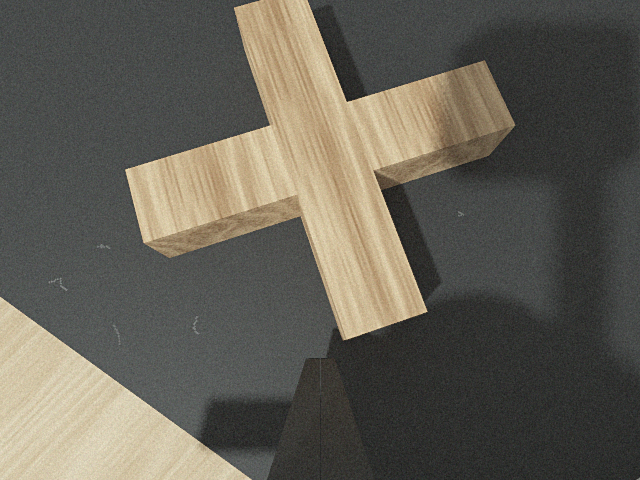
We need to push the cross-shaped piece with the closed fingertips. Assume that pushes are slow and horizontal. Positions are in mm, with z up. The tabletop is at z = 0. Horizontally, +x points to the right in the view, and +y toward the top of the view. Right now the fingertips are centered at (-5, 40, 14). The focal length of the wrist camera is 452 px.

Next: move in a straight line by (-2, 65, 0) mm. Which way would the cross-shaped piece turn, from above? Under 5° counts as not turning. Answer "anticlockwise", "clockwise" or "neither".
neither

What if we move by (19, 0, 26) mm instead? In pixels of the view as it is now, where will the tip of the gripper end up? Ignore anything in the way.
(413, 373)
